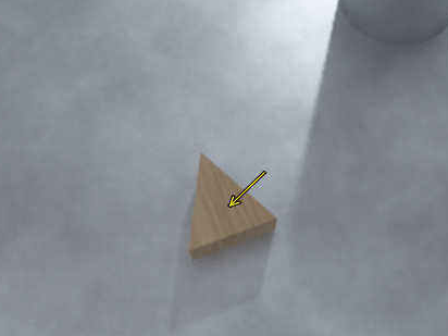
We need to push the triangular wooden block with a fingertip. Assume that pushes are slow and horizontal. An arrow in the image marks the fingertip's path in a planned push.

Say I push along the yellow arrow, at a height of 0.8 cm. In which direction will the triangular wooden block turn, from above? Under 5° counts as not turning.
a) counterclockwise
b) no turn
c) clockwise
b
